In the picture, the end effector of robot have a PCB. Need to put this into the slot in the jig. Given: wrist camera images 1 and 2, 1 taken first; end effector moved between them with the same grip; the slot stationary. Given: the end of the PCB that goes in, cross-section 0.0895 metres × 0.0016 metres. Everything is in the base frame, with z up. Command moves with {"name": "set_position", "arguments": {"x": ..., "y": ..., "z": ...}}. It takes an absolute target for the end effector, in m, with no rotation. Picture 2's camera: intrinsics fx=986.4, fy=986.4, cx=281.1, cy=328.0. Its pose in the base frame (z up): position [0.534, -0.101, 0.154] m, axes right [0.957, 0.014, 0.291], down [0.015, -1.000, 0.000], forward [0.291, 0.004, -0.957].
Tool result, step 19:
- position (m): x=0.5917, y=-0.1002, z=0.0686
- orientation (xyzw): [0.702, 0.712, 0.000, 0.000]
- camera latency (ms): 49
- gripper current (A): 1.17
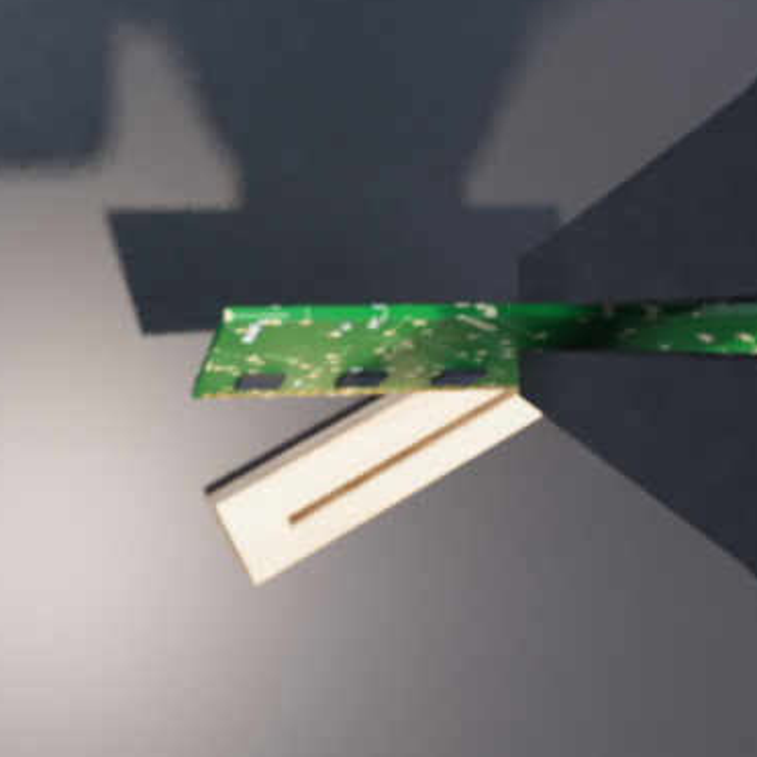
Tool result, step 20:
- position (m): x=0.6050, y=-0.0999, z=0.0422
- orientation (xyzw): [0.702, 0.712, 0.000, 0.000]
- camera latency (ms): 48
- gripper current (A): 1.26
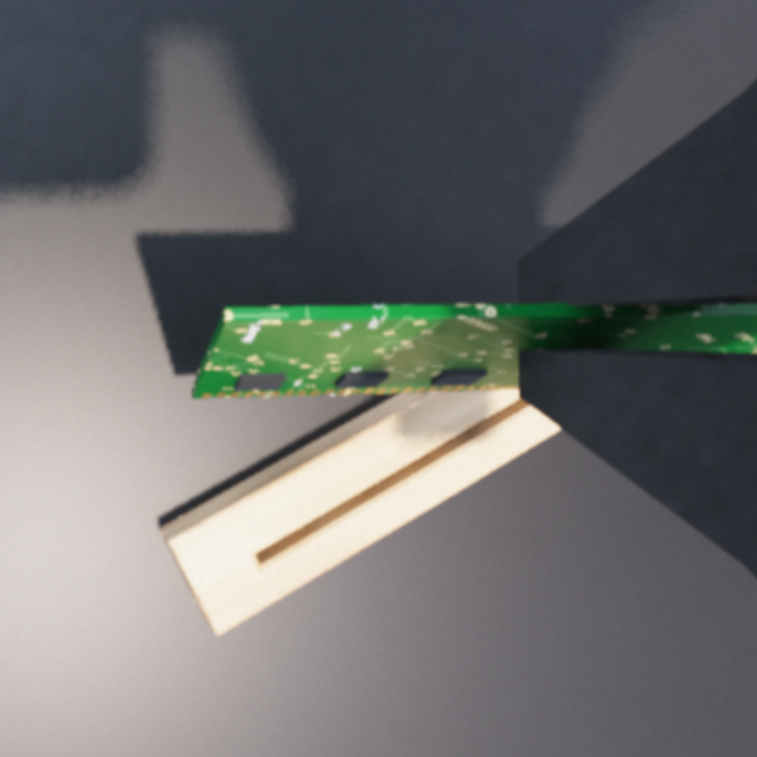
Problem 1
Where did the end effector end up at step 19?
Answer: x=0.5917, y=-0.1002, z=0.0686
